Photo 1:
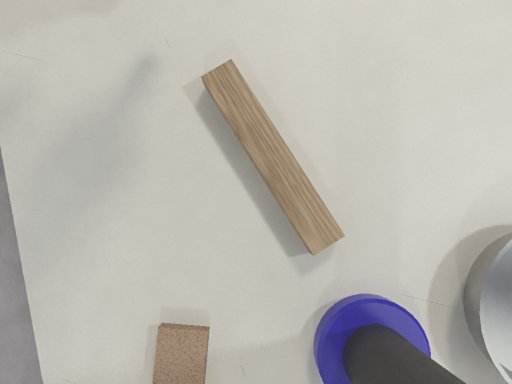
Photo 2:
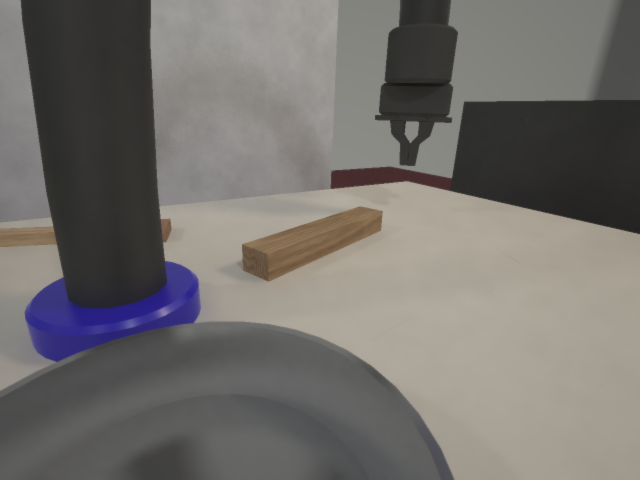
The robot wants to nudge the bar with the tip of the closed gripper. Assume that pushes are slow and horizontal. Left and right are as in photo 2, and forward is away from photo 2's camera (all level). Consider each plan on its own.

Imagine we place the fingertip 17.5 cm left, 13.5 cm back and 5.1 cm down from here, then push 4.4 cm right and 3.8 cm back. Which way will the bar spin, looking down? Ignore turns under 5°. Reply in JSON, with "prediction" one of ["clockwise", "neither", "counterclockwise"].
{"prediction": "counterclockwise"}

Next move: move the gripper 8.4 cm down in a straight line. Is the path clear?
No

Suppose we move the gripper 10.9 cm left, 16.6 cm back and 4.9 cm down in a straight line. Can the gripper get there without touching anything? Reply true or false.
false
